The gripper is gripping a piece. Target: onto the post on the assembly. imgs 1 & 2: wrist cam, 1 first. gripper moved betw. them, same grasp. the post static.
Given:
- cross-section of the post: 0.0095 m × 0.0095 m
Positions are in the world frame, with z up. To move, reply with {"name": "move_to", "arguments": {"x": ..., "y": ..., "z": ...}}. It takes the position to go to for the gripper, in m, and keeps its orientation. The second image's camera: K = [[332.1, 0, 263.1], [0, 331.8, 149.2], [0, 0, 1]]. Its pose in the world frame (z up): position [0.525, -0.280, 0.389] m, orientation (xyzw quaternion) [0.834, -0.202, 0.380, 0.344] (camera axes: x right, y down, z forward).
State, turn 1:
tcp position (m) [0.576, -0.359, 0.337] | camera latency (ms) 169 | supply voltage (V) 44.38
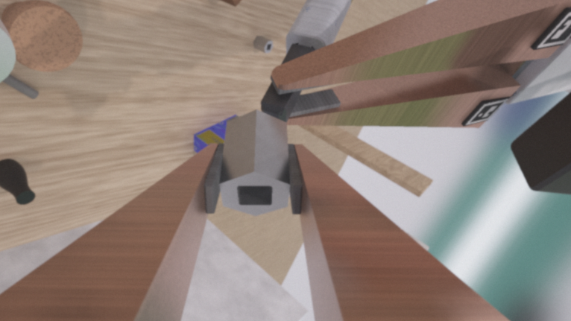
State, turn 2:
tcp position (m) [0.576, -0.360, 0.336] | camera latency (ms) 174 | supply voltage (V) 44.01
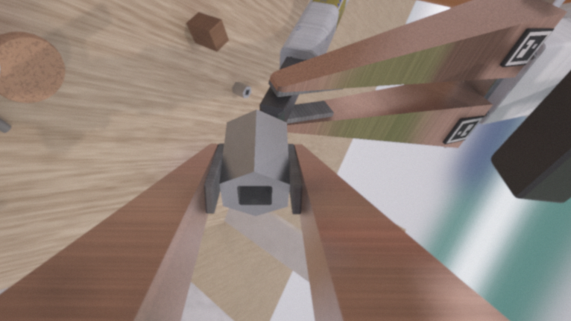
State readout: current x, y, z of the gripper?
[0.576, -0.360, 0.336]
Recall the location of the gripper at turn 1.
[0.576, -0.359, 0.337]
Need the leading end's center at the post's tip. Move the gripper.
{"name": "move_to", "arguments": {"x": 0.585, "y": -0.361, "z": 0.335}}
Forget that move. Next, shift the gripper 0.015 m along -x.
{"name": "move_to", "arguments": {"x": 0.561, "y": -0.360, "z": 0.336}}
